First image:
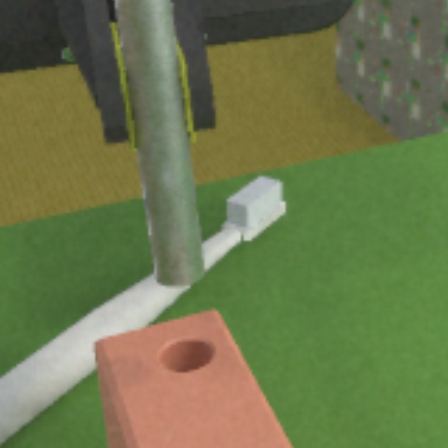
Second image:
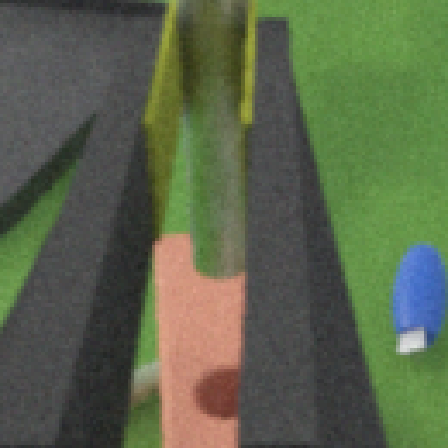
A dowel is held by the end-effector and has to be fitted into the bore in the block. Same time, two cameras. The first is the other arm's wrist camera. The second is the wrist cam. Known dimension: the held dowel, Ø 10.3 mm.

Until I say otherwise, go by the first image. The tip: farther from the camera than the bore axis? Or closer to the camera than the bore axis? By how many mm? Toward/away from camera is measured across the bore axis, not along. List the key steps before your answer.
The first image: tip at (180, 274), bore at (186, 353)
The second image: tip at (222, 259), bore at (228, 390)
Let g be the gap along the axis, d the offset away from the first image's camera, and s the offset to the right in the first image
s ≈ 0.4 mm
In the first image it looks 16.1 mm out along the axis: 0.8 g + 0.6 d = 16.1
In the second image it looks 20.8 mm out along the axis: 0.7 g - 0.7 d + 0.11 s = 20.8
Solving: g = 24.2 mm, d = -5.4 mm
Answer: 5.4 mm closer

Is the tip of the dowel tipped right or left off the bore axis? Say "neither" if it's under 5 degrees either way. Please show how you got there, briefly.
Tip at (180, 274)
50 mm back along its center line: (149, 45)
If it were straight, that would be at (158, 48)
The difference has a component of 8.8 px left
At about 5.43 px/mm, that's 8.8 / 5.43 = 1.6 mm
Its back end leans asin(1.6 / 50) = 2° that way, so its tip points right
Answer: neither

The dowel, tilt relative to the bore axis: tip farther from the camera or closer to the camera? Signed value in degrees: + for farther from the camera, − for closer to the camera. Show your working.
Tip at (180, 274)
50 mm back along its center line: (149, 45)
If it were straight, that would be at (158, 48)
The difference has a component of 4.3 px farther from the camera
At about 1.8 px/mm, that's 4.3 / 1.8 = 2.4 mm
Its back end leans asin(2.4 / 50) = 3° that way, so its tip points closer to the camera
Answer: -3

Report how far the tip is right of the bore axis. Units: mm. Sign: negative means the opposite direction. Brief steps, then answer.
Tip at (180, 274), bore at (186, 353)
Gap along the axis ≈ 24.2 mm
Pushed straight in, it lands at (189, 367)
Its miss has a component of 2.0 px right
Scale that way ≈ 4.62 px/mm
Offset = 2.0 / 4.62 = 0.4 mm
Answer: 0.4
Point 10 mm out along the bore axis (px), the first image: (182, 316)
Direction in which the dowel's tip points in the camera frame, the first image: [0.05, 0.92, 0.38]
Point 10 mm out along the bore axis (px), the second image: (225, 346)
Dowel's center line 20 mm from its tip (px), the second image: (218, 159)
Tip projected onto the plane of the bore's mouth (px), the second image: (229, 368)
